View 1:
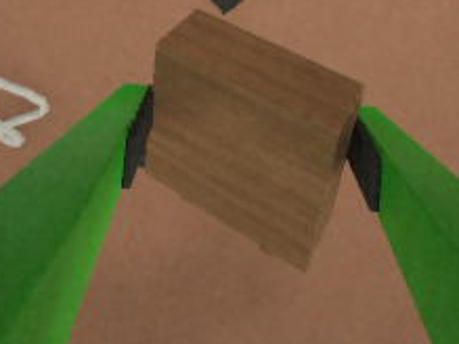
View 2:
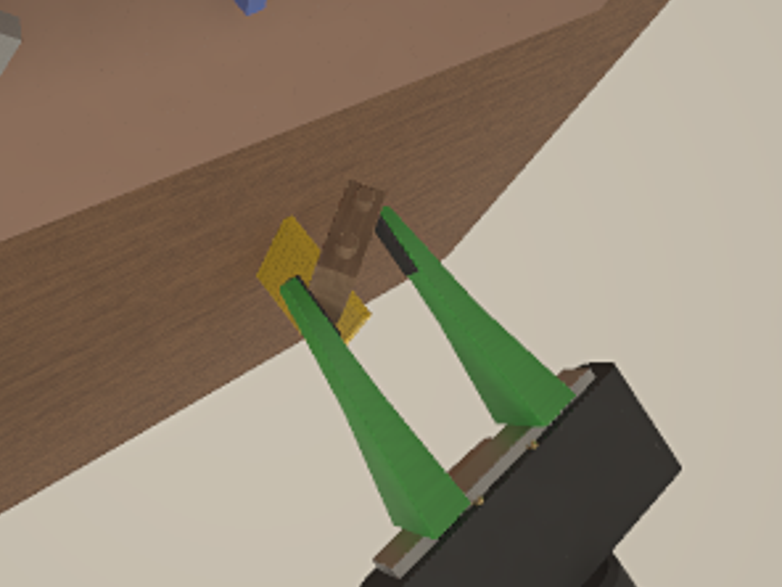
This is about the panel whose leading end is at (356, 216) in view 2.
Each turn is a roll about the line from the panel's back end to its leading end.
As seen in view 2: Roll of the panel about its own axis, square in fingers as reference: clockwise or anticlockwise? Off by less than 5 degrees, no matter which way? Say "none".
anticlockwise

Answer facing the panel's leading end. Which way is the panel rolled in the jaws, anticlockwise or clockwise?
anticlockwise

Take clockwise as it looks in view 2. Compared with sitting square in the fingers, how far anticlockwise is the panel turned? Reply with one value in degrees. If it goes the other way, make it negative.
+28

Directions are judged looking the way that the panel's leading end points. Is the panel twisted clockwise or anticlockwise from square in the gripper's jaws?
clockwise

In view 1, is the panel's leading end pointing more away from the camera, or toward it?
away
